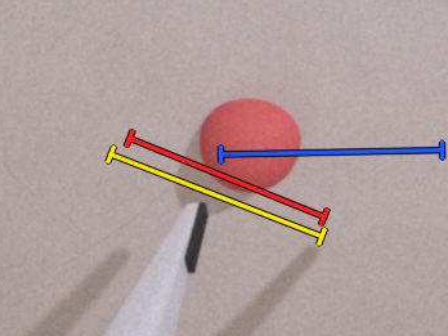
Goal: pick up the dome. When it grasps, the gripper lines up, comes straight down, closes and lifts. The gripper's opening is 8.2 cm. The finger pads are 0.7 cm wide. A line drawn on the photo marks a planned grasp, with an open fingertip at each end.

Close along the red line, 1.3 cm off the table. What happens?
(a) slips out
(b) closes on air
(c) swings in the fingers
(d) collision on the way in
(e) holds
a
